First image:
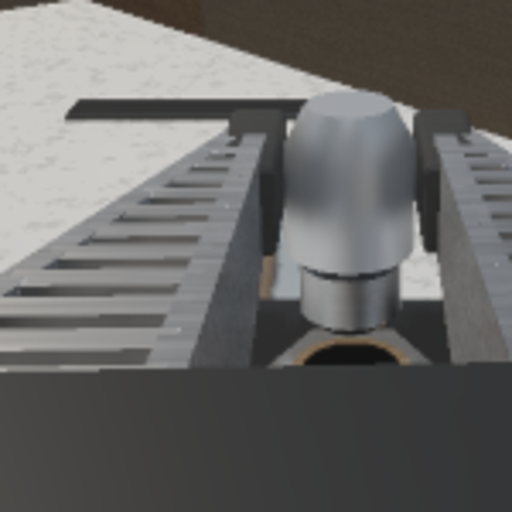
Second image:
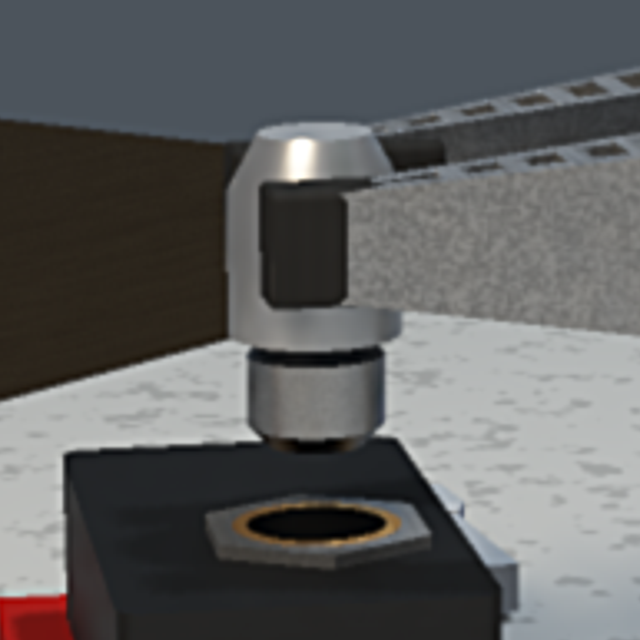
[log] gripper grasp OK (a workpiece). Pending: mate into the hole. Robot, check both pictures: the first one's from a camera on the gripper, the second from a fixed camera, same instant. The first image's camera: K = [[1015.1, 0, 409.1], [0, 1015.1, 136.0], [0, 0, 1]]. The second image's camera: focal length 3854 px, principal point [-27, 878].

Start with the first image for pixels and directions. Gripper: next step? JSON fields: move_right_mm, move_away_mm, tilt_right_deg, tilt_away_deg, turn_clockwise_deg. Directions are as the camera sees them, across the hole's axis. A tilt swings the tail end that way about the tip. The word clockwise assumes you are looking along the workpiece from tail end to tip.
{"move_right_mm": 0.0, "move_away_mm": 0.0, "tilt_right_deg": 0, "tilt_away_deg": 0, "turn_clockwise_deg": 0}

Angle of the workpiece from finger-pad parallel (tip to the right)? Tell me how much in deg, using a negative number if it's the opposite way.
0
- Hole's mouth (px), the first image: [351, 369]
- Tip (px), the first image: [351, 317]
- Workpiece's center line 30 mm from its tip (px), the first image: [350, 155]
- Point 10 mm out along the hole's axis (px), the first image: [351, 319]
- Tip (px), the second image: [316, 442]
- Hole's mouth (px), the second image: [316, 524]
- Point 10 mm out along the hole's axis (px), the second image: [316, 446]
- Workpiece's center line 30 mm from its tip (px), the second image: [314, 204]
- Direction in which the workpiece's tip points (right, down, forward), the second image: [0.04, 0.94, 0.34]
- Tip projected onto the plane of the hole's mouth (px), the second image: [316, 524]
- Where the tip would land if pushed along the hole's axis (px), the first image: [351, 369]
